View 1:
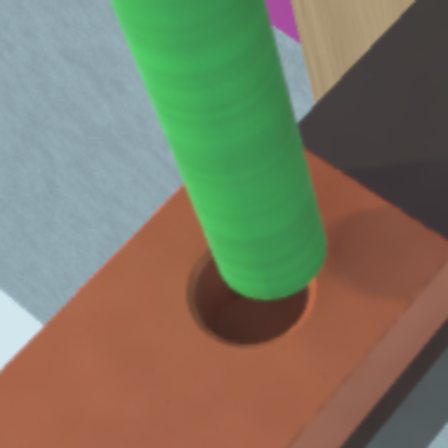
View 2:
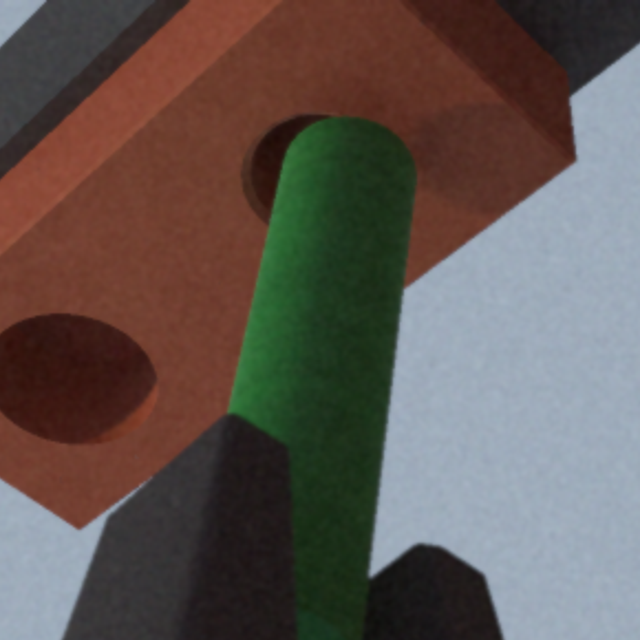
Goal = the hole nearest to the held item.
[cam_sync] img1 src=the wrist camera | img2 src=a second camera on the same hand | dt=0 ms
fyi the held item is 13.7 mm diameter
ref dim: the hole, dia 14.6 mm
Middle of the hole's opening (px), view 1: [251, 288]
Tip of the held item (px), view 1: [272, 250]
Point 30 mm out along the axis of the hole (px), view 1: [218, 155]
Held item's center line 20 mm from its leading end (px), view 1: [240, 154]
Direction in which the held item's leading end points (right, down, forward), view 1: [0.15, 0.54, 0.83]
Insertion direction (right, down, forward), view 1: [0.07, 0.50, 0.86]
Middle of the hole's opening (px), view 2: [319, 178]
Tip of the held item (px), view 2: [349, 176]
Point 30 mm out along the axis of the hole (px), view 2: [308, 369]
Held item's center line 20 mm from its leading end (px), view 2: [330, 290]
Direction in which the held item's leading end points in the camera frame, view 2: [0.11, -0.68, 0.73]
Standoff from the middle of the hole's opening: 4 mm
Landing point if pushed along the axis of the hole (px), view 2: [350, 155]
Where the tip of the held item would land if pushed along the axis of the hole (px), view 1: [274, 264]

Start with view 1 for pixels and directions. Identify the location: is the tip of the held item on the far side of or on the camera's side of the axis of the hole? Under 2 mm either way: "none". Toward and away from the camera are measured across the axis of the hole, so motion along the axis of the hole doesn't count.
Far side

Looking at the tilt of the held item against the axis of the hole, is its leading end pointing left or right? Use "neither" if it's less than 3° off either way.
Right

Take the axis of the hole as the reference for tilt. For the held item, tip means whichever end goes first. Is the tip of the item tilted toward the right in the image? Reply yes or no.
yes

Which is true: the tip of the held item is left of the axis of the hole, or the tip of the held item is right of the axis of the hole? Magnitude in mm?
4 mm right

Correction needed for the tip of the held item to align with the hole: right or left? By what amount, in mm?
4 mm left

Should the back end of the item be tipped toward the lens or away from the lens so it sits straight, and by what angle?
Toward the lens, 3.9°

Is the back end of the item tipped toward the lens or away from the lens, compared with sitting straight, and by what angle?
Away from the lens, 3.9°
